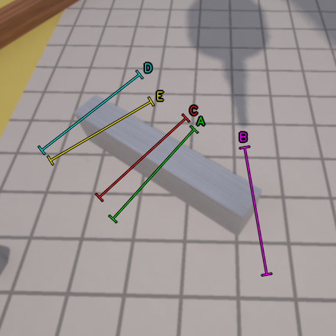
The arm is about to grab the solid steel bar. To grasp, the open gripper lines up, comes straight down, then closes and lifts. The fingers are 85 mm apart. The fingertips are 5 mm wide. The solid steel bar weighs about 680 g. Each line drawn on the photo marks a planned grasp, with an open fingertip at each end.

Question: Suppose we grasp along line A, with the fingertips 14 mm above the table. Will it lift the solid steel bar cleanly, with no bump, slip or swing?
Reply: Yes.
